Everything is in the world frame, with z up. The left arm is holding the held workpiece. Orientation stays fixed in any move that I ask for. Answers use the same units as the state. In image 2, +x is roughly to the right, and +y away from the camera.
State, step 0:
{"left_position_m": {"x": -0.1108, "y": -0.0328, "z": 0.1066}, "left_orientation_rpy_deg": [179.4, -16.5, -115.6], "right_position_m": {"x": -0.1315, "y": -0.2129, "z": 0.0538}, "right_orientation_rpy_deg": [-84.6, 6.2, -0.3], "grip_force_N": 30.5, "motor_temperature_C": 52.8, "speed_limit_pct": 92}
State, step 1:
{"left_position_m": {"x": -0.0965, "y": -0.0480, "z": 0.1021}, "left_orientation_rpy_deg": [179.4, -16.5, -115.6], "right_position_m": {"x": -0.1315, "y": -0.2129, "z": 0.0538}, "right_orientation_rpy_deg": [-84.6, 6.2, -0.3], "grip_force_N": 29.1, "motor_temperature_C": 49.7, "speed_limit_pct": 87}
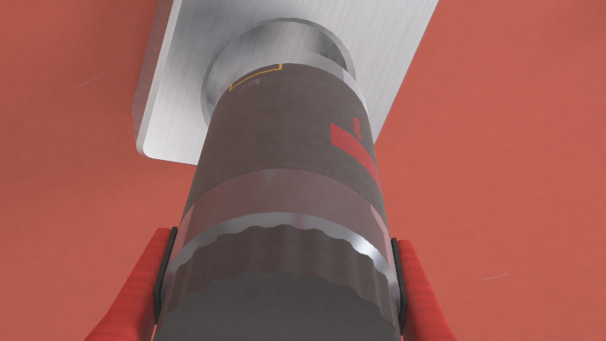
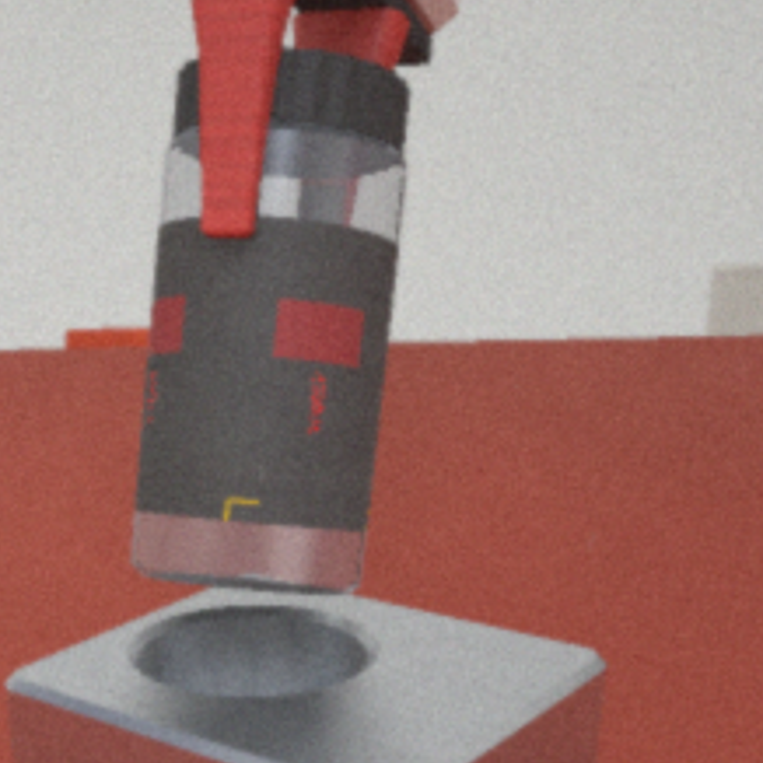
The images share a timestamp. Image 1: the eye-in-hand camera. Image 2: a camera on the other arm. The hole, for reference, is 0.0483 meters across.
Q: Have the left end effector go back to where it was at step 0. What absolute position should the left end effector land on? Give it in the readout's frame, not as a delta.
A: {"x": -0.1108, "y": -0.0328, "z": 0.1066}
